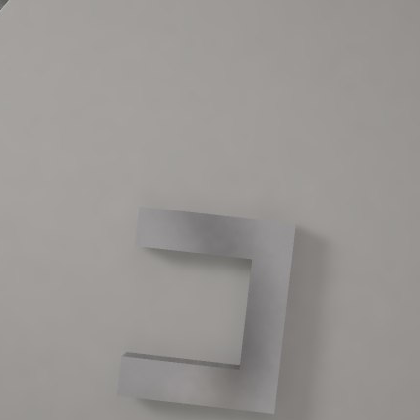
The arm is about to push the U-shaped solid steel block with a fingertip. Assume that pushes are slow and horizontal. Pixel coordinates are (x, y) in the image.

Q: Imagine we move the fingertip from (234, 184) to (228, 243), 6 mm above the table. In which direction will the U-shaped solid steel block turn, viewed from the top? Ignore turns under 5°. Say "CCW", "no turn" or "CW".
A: no turn
